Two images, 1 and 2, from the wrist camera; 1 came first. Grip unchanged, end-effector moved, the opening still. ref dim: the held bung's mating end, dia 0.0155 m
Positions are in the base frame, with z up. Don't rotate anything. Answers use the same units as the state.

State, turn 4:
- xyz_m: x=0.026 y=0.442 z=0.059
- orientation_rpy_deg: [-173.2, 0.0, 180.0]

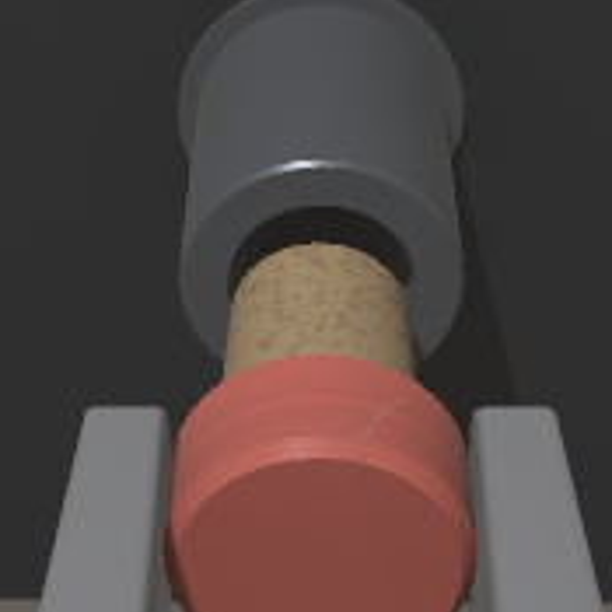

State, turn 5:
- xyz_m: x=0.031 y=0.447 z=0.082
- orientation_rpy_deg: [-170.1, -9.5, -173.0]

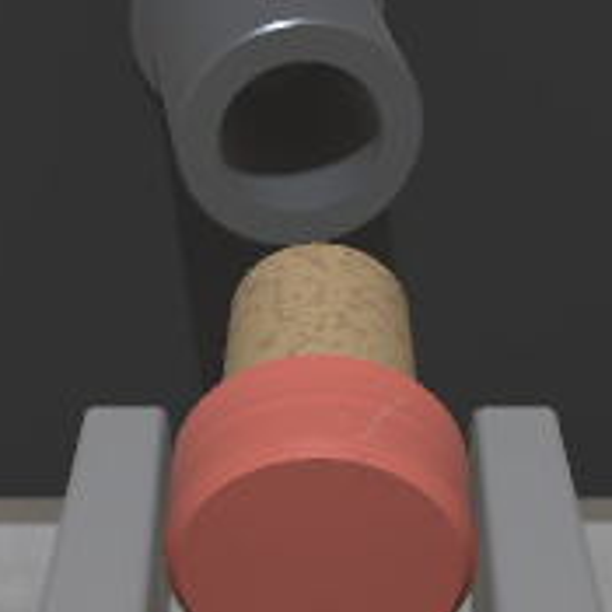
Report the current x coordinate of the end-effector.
0.031
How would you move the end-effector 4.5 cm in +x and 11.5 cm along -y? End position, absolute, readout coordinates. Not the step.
x=0.076 y=0.332 z=0.082
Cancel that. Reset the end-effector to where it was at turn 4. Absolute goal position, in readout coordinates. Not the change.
x=0.026 y=0.442 z=0.059
